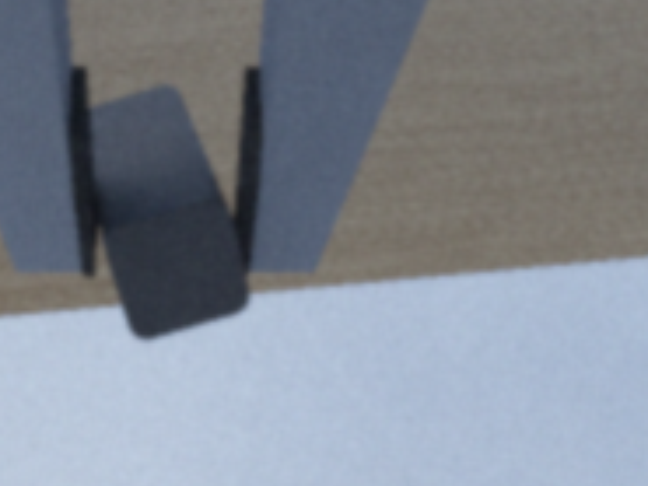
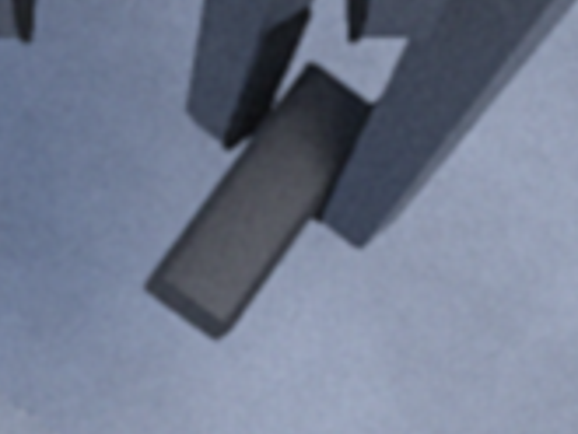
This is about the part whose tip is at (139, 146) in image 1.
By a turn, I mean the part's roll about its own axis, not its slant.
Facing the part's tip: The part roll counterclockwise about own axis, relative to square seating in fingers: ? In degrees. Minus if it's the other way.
-15
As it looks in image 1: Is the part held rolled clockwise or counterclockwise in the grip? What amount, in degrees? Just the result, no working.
15° counterclockwise
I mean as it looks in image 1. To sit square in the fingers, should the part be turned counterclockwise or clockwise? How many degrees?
15° clockwise
